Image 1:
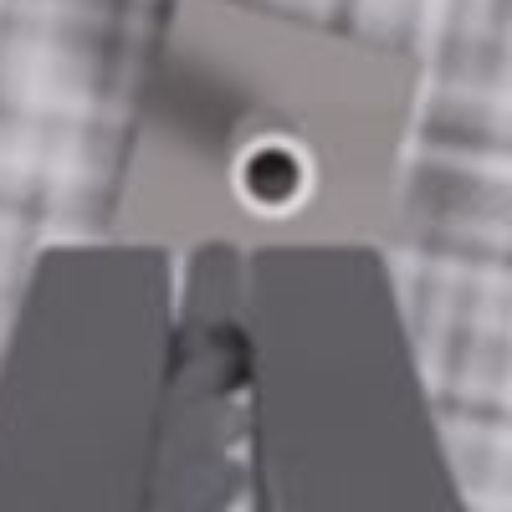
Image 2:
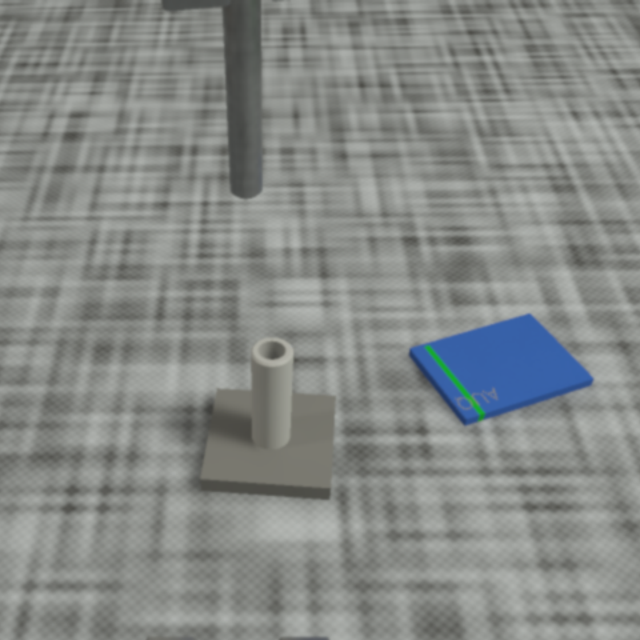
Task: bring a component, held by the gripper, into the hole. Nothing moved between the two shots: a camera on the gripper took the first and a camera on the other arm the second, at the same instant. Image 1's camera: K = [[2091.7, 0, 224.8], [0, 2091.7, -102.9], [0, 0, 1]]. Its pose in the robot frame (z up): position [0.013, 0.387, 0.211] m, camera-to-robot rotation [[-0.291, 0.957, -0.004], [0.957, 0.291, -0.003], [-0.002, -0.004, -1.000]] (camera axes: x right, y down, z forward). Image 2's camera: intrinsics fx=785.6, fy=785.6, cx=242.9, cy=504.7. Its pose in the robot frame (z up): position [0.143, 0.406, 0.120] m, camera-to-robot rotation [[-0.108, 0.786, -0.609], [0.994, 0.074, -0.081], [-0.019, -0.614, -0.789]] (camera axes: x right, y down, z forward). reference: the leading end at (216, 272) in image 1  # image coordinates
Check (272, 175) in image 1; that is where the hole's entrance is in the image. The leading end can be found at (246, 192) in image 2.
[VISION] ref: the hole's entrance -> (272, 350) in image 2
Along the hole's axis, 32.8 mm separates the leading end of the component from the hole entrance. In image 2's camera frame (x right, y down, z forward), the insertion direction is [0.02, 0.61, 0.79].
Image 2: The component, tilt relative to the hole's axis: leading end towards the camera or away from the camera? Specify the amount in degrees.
1° towards
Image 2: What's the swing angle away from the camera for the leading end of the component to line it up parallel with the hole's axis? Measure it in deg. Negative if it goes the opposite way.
1
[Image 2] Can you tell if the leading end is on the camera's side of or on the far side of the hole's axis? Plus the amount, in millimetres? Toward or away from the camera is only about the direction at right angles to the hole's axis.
3.7 mm to the camera's side
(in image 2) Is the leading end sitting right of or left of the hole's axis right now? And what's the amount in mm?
4.0 mm left
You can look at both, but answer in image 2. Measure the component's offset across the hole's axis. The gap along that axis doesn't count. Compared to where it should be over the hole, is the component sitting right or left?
left
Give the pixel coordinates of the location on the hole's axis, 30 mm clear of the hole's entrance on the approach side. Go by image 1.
(280, 227)
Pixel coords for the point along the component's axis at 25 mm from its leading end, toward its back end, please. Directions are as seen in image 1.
(212, 336)
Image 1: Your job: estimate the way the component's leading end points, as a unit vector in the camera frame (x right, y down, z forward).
[0.01, 0.03, 1.00]
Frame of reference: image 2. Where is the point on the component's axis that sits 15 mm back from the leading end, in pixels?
(243, 82)
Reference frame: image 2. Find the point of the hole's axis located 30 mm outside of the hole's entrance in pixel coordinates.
(274, 195)
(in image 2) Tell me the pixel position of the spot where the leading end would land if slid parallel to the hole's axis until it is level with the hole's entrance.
(249, 364)
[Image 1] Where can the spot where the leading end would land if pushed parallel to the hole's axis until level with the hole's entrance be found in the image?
(219, 207)
